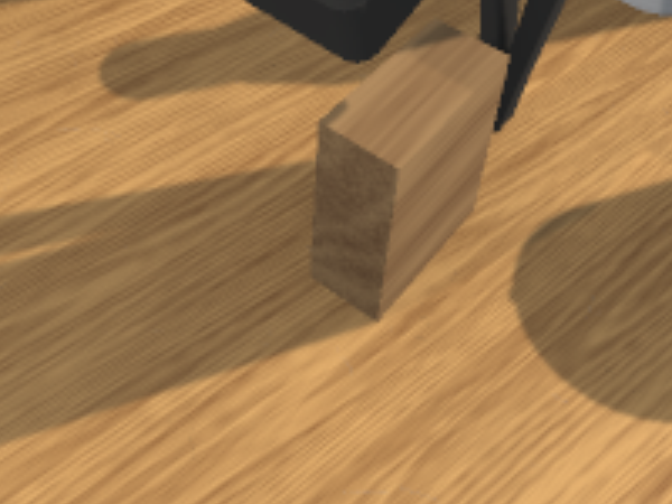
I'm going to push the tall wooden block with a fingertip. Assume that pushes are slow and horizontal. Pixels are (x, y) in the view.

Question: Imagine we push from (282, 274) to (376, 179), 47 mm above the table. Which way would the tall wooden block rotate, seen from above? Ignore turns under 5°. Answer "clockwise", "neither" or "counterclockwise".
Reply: neither
